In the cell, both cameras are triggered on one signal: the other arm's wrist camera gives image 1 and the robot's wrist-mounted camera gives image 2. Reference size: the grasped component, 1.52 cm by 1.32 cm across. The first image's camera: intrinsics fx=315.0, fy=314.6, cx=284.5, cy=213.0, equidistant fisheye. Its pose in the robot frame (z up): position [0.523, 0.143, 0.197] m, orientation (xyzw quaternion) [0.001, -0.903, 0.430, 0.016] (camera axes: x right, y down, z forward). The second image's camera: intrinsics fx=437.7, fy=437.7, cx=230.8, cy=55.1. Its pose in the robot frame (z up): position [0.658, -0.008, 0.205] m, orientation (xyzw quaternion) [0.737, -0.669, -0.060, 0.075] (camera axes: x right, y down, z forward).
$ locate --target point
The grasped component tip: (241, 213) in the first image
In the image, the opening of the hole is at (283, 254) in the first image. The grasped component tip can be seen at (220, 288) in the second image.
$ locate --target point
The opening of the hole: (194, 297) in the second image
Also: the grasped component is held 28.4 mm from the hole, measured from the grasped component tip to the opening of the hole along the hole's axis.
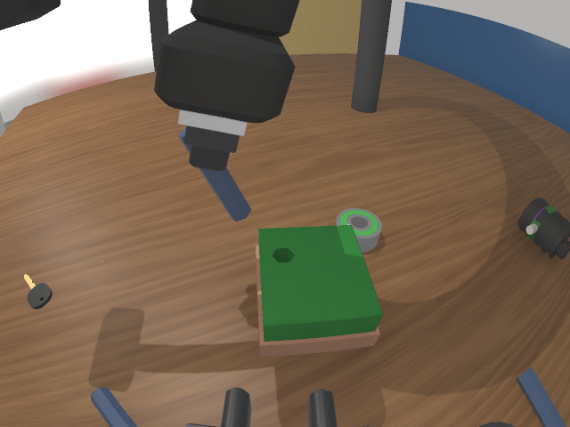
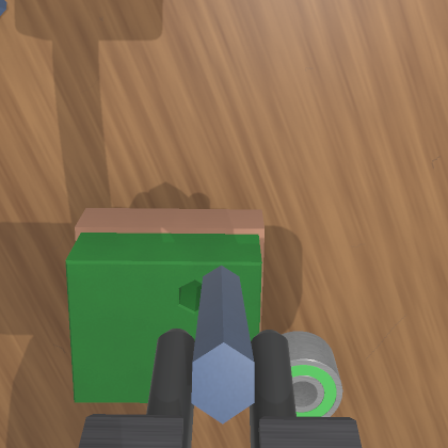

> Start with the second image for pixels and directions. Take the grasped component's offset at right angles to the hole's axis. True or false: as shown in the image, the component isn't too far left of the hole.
True
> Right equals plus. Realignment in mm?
-10.1 mm
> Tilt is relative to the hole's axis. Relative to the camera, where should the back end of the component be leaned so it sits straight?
Away from the camera
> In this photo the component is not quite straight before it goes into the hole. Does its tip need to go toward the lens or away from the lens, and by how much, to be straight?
Toward the lens, 24°
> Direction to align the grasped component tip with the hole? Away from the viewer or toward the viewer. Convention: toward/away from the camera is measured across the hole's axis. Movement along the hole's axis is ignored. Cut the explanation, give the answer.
Away
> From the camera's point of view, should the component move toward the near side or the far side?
Toward the far side.
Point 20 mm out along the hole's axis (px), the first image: (284, 233)
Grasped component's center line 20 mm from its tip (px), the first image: (227, 191)
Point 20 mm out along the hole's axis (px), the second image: (191, 334)
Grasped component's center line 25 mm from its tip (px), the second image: (221, 312)
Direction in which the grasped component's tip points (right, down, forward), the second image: [-0.03, 0.22, 0.98]
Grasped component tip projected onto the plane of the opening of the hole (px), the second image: (221, 240)
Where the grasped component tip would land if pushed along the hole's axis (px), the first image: (243, 244)
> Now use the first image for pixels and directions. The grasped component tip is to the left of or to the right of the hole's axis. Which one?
Left
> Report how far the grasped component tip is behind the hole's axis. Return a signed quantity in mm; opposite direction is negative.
+10.7
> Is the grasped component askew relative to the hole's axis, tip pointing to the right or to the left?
Right
